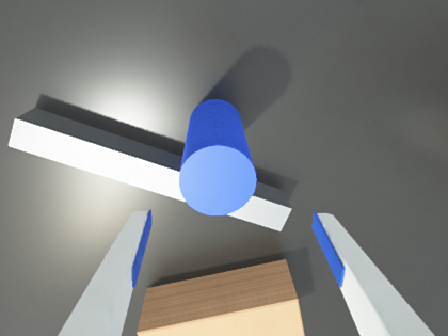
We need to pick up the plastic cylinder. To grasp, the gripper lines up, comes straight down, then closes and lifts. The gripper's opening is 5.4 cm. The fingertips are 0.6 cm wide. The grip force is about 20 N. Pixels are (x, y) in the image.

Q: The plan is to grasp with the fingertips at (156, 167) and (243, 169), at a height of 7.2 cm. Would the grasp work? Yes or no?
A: No
